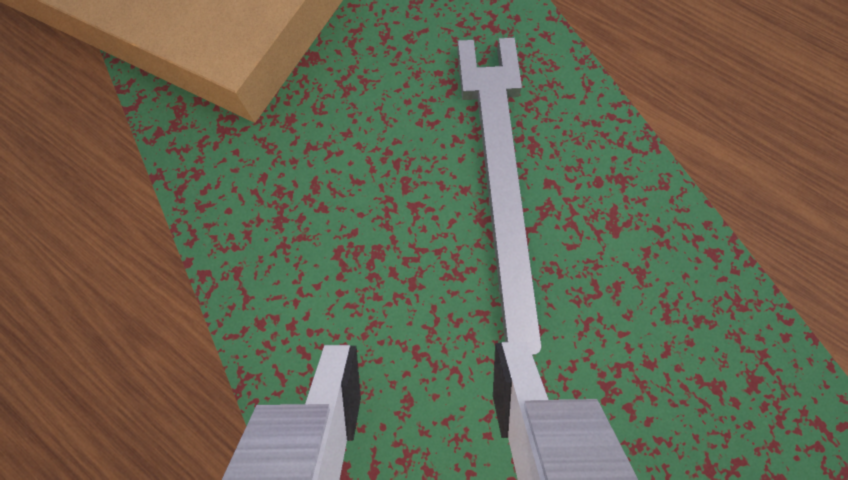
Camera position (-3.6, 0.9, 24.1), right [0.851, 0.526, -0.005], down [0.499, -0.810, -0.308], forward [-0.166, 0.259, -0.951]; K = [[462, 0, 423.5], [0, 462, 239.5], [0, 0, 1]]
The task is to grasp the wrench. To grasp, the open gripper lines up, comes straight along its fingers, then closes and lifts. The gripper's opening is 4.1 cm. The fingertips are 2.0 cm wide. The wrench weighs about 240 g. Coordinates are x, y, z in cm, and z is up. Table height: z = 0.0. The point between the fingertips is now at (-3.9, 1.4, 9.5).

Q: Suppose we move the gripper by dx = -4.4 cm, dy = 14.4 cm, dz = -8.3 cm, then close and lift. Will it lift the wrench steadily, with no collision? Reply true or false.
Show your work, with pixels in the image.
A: Open fingertips: (456, 111) and (528, 110)
Their height above the table: 1.2 cm
Way in: clear.
The fingers overlap it by 0.5 cm from their tips.
Width at the pads: 1.5 cm
Once gripped, the pads press on it about 5° from head-on.
Weight: about 240 g
Center of mass: (500, 168)
The pads can hold that.
Answer: true

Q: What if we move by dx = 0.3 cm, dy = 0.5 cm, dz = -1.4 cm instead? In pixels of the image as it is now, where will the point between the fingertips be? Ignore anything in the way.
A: (440, 364)

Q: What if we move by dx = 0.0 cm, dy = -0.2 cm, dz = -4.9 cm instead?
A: (424, 378)

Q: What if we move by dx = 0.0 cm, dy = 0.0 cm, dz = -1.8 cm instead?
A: (426, 372)

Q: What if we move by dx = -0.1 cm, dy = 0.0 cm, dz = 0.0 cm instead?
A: (424, 369)

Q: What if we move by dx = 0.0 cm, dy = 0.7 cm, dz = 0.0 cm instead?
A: (437, 351)

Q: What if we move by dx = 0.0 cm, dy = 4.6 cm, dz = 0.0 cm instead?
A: (500, 246)

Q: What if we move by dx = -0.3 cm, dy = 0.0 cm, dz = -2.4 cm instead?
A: (419, 368)

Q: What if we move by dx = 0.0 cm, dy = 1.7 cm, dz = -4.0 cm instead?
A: (448, 337)
